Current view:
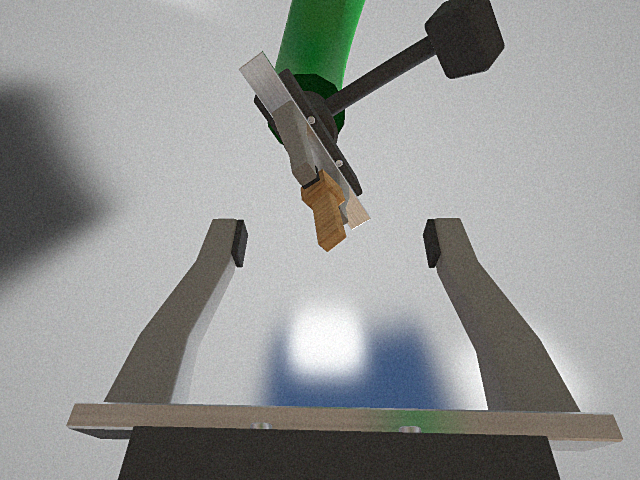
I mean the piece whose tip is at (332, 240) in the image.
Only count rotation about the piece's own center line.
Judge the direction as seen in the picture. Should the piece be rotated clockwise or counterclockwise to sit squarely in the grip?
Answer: Clockwise
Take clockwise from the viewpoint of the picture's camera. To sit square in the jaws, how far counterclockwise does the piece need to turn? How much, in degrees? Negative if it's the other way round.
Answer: -10
